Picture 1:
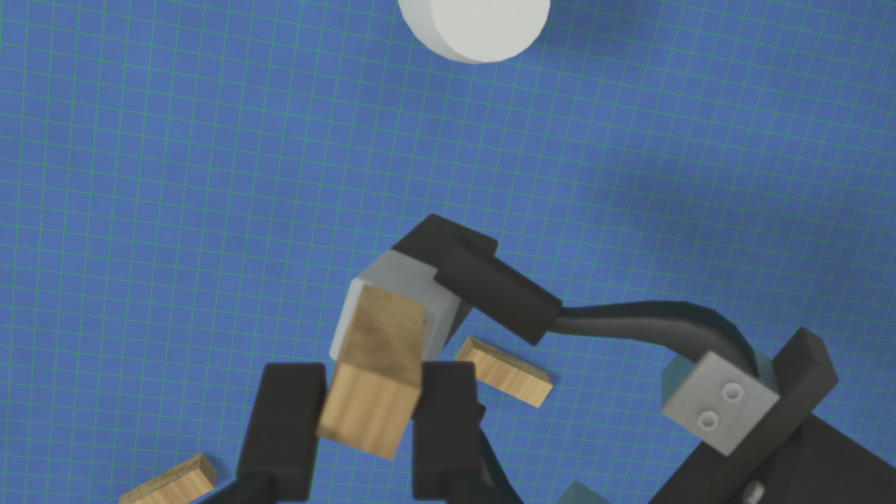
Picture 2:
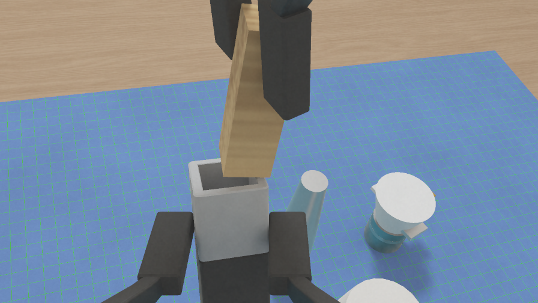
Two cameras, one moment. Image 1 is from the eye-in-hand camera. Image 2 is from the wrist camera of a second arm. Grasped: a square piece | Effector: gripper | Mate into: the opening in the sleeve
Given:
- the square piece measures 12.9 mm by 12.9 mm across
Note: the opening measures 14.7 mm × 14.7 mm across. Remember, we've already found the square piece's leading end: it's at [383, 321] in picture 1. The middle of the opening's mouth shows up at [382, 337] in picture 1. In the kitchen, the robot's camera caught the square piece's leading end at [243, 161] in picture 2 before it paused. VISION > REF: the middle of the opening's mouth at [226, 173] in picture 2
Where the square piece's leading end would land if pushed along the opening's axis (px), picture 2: [244, 171]
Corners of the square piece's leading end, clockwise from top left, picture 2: [218, 145], [262, 146], [270, 177], [223, 176]
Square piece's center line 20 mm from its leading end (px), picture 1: [377, 357]
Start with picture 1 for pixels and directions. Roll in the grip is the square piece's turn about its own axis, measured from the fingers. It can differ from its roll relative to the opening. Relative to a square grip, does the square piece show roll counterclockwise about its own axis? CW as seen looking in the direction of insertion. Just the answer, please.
No
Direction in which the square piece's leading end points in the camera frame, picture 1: [-0.02, -0.24, 0.97]
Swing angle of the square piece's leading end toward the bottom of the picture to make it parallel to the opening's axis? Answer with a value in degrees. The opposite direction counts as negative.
-3
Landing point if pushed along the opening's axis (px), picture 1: [388, 316]
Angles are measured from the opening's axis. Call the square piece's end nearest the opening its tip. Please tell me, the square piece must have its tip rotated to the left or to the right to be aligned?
To the right.
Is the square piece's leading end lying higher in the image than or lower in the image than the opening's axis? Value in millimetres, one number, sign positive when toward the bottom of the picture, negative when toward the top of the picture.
-4.8
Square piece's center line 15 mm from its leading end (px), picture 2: [252, 118]
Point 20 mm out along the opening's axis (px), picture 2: [223, 107]
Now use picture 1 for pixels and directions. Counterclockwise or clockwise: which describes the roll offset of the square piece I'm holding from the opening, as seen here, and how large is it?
Clockwise, 2°.
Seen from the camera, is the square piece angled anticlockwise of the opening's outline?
No
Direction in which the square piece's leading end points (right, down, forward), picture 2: [-0.18, 0.76, 0.62]
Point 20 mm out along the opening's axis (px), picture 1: [346, 376]
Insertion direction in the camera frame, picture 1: [0.27, -0.28, 0.92]
